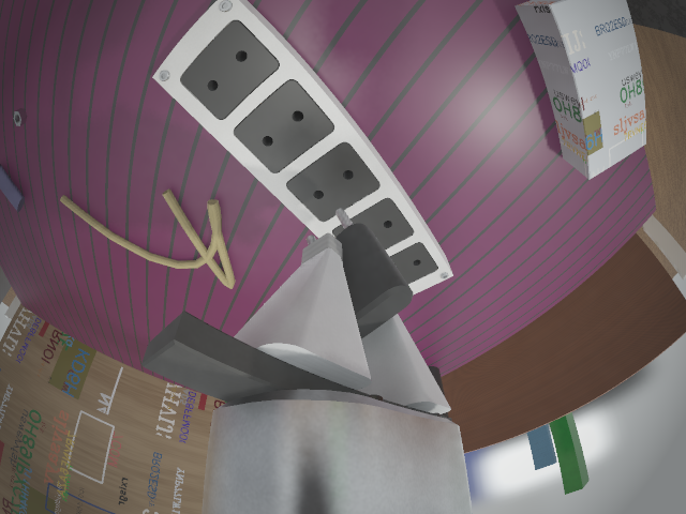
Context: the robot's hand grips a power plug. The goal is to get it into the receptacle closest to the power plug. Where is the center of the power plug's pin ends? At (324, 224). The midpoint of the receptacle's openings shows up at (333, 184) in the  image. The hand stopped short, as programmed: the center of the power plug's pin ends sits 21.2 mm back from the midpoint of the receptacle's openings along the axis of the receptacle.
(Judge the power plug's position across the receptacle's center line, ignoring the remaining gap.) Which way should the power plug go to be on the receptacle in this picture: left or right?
right
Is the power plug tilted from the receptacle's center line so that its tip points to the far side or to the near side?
Near side
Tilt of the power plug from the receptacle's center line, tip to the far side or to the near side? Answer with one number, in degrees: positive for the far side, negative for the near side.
-3.4
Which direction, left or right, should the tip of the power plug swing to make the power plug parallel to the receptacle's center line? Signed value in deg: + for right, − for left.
20.7
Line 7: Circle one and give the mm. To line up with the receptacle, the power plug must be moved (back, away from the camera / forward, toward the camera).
Forward, toward the camera, 9.8 mm
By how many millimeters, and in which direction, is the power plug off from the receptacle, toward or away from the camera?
9.8 mm away from the camera
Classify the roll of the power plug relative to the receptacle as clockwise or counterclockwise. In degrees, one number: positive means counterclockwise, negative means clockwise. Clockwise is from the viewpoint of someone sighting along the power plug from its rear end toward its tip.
2.4
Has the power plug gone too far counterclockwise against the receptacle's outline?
Yes
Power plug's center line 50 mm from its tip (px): (370, 311)
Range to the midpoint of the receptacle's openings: 14.2 cm
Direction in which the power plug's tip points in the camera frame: [-0.37, -0.69, 0.62]
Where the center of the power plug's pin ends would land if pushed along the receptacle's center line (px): (325, 201)
